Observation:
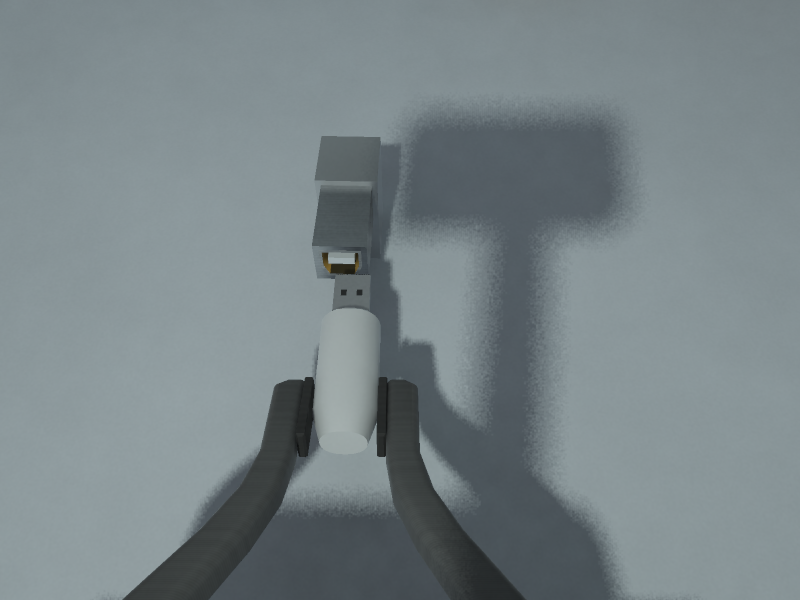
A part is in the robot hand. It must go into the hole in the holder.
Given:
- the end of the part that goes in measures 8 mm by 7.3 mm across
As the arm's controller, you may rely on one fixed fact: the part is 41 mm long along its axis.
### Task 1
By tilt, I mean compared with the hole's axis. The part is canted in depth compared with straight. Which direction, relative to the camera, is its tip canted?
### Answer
Away from the camera

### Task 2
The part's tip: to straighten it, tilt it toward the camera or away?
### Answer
Toward, by 5°.

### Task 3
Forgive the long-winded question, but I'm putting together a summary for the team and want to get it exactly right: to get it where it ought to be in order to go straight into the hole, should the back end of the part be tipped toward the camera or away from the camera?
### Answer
Away

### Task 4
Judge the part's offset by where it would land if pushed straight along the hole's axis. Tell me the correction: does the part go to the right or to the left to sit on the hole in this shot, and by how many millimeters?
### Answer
To the left, 3 millimeters

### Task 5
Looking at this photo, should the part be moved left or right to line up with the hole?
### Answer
It should be moved left.

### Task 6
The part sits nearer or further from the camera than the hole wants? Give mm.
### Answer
Nearer, 1 mm.
